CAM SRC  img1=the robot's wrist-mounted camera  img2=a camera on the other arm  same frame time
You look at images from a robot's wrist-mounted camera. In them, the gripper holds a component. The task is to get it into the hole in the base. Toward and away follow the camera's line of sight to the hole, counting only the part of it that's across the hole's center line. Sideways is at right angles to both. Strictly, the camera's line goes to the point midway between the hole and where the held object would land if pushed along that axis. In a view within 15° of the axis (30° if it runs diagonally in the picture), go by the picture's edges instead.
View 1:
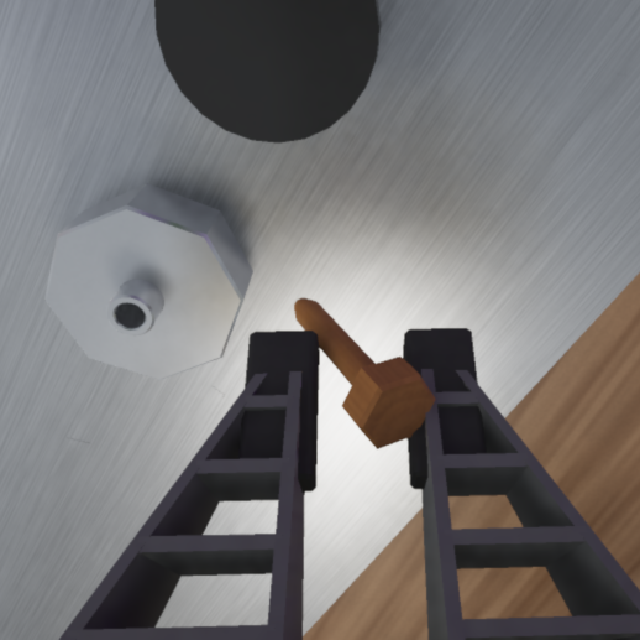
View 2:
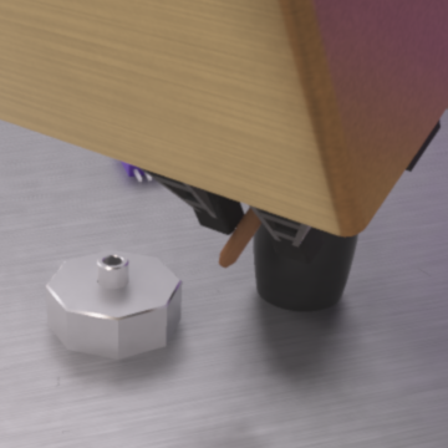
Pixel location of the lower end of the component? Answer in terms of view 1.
(301, 305)
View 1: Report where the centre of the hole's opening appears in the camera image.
(129, 316)
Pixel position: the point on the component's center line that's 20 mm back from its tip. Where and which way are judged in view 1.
(357, 367)
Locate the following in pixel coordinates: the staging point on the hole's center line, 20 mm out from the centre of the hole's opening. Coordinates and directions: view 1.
(87, 382)
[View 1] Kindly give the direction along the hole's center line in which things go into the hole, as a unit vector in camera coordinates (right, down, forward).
[-0.03, -0.48, 0.88]
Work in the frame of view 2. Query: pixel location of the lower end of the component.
(223, 263)
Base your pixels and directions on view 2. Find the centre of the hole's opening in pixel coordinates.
(112, 260)
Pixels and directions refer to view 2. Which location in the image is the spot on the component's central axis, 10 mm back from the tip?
(240, 238)
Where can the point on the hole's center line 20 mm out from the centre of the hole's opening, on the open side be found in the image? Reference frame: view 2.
(112, 193)
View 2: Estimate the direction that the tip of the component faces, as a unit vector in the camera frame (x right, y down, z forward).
[-0.30, 0.56, 0.77]
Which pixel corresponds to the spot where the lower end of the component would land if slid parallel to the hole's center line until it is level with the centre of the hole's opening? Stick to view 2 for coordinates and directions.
(222, 290)
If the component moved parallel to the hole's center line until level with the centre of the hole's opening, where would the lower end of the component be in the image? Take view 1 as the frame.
(305, 283)
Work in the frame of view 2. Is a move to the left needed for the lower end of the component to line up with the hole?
yes
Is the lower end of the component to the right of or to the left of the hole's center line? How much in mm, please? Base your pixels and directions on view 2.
29 mm right
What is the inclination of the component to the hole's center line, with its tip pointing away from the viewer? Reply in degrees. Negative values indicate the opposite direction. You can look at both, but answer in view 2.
18.1
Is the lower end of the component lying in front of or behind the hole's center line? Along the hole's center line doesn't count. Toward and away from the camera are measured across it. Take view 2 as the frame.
in front
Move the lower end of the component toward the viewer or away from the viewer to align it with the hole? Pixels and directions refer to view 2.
away
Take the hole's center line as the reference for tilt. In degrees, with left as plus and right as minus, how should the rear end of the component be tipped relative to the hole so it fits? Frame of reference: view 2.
+20.7°
